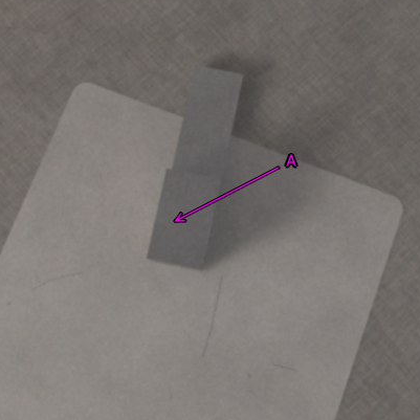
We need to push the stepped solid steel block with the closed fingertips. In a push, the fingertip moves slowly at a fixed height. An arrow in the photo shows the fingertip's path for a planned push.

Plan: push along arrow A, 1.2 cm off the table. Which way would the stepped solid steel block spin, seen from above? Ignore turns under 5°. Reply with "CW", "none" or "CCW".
CW

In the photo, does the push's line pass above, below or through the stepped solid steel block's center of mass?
Below it

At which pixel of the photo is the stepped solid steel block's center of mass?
[191, 197]

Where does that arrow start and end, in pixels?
From [278, 167] to [175, 220]
